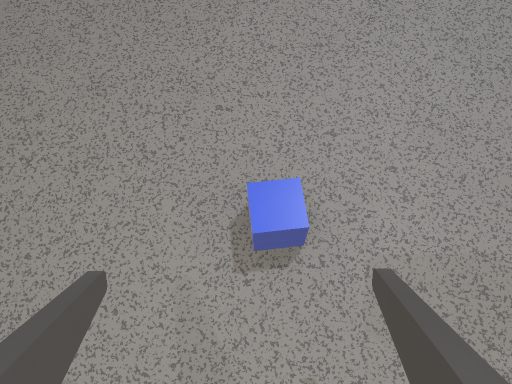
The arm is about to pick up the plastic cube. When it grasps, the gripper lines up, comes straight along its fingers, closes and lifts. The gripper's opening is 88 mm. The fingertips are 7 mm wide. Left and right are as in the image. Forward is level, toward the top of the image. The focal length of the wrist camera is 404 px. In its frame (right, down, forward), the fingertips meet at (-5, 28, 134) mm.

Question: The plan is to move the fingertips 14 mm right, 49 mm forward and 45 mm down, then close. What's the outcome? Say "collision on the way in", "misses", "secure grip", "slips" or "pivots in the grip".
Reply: secure grip
